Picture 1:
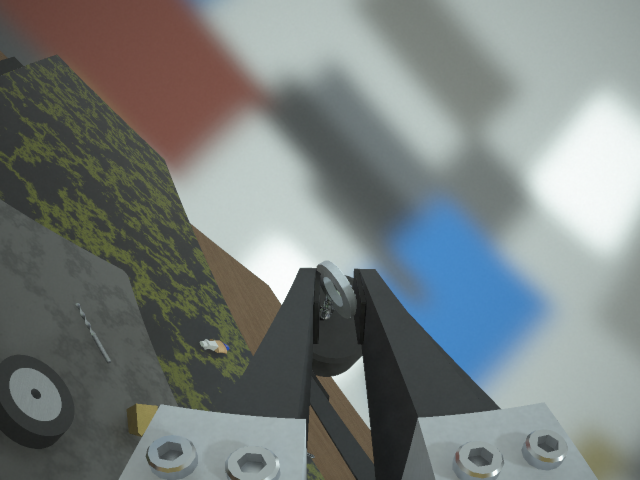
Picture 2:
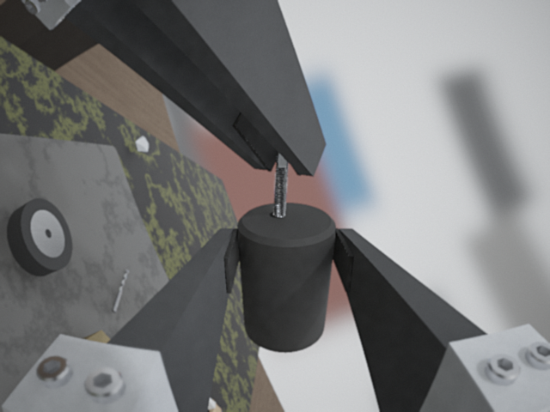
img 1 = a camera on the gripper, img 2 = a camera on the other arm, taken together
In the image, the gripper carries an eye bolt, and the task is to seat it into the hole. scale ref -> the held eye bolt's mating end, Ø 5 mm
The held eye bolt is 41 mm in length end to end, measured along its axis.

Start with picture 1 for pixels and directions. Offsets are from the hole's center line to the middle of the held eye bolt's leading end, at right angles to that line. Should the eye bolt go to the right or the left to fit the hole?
It should go to the left.

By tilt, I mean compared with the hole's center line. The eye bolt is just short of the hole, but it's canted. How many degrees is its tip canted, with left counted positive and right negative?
+4°
